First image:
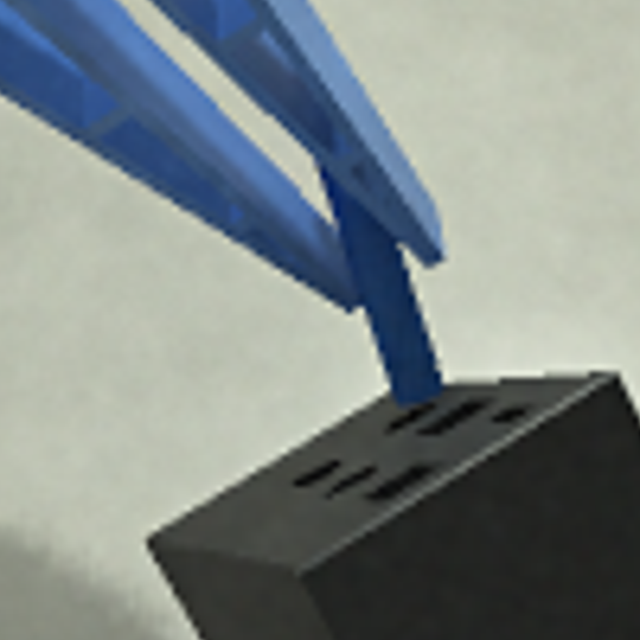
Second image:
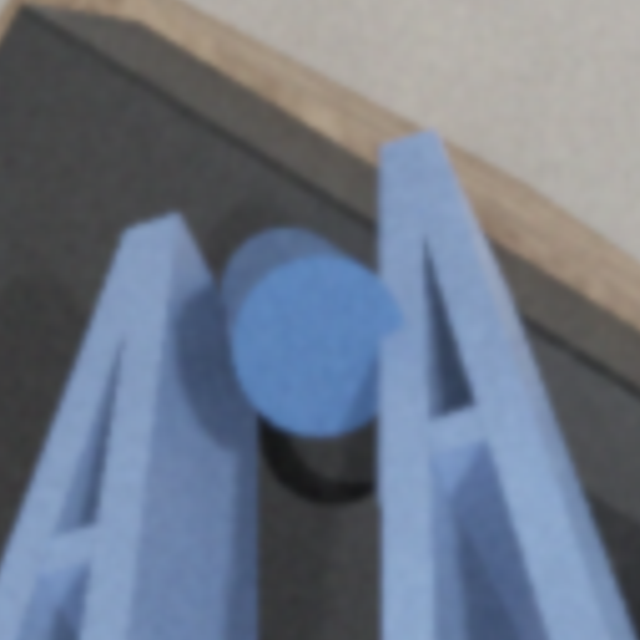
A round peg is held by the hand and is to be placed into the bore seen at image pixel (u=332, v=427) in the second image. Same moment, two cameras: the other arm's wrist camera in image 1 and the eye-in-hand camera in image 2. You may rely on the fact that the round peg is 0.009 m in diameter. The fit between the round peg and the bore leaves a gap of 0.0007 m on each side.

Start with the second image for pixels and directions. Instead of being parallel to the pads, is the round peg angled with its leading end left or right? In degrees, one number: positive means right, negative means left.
-15
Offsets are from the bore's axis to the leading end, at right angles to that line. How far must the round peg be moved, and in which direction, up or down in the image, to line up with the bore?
9 mm down
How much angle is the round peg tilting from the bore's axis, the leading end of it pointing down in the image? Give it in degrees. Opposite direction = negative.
1
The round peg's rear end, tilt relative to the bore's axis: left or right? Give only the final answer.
right
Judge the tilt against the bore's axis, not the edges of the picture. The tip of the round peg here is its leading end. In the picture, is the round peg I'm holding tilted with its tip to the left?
Yes
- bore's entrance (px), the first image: [409, 417]
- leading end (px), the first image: [420, 395]
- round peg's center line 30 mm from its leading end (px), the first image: [365, 228]
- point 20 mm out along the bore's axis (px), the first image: [353, 310]
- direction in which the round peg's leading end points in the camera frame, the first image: [0.28, 0.89, 0.35]
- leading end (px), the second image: [287, 295]
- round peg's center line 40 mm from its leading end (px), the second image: [317, 340]
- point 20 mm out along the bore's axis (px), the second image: [284, 467]
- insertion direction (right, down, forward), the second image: [0.15, 0.09, 0.98]
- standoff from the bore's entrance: 1 mm
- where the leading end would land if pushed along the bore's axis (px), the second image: [289, 294]
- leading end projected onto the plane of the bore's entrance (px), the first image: [423, 400]
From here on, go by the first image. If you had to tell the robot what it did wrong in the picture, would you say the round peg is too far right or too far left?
I'd say it's too far right.
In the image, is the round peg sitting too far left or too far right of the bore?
Right
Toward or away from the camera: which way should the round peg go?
Toward the camera
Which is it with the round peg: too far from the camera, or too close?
Too far from the camera, 9 mm.
